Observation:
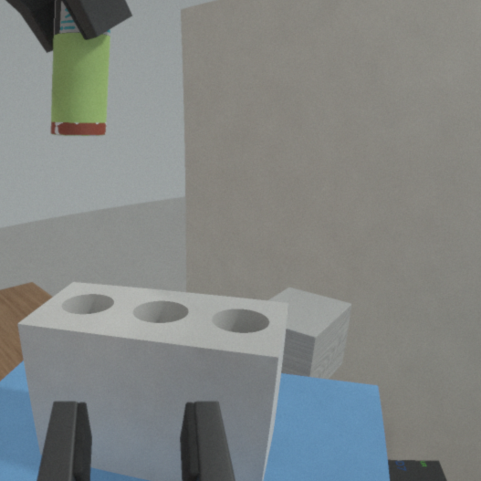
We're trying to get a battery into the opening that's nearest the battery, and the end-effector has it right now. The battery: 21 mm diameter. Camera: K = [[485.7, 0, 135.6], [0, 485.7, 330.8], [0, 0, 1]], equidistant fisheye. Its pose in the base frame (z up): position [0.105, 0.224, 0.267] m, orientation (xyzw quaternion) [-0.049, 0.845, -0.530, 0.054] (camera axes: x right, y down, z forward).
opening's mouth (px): [87, 303]
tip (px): [78, 134]
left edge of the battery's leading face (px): [50, 134]
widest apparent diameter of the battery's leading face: 55 px
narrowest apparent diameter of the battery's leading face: 3 px
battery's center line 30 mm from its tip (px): [81, 57]
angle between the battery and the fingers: 34 degrees
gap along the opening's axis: 0.0685 m
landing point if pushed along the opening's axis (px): [90, 300]
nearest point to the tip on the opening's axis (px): [75, 135]
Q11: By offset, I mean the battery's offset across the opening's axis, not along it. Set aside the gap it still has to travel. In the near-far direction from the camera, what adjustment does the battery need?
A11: Move it nearer the camera.
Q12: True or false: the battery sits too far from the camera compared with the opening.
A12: True
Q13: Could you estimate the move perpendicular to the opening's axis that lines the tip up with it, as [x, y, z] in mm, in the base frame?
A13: [0.1, 3.6, 0.0]
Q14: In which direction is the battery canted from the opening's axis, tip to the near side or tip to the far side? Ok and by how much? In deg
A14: far side, 2 degrees
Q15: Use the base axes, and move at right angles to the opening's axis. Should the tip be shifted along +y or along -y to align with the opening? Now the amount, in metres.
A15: +y, 0.0036 m
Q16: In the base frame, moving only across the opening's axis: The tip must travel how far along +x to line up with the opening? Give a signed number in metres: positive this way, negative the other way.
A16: 0.0001
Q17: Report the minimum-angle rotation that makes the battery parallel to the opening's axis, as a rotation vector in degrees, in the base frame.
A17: [0, 5, 0]
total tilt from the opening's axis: 5 degrees
